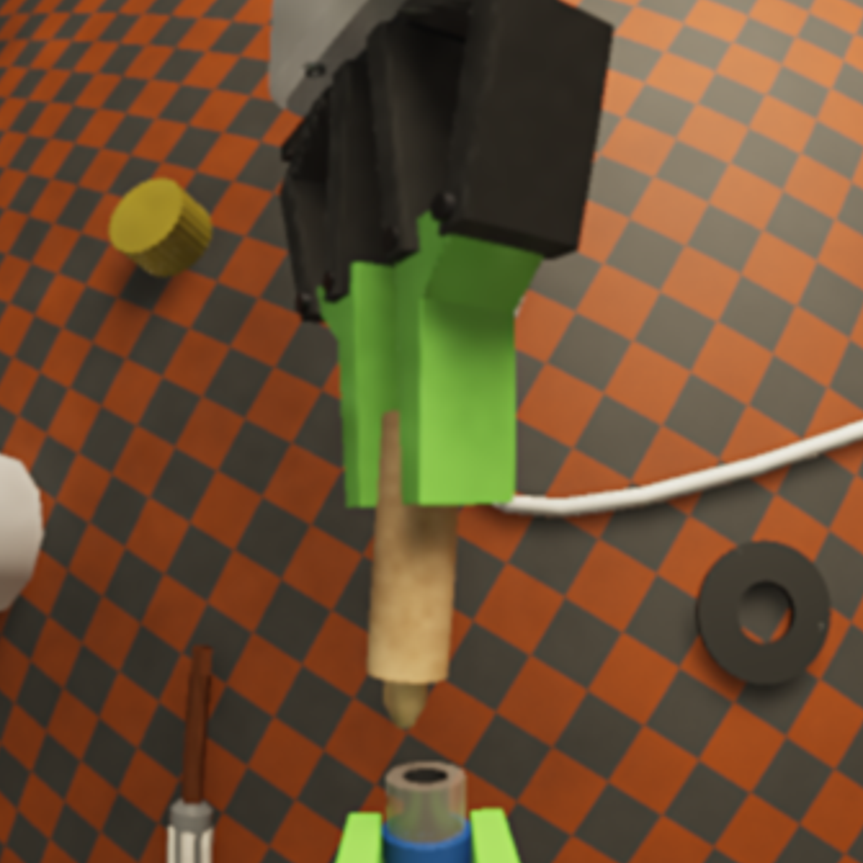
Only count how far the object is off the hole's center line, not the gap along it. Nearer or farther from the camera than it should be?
nearer
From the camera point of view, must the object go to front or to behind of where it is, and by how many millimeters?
To behind, 2.6 mm
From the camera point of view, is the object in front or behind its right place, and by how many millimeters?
In front, 2.6 mm
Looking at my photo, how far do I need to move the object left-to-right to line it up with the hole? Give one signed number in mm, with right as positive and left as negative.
+4.0 mm
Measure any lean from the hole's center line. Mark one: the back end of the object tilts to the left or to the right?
right
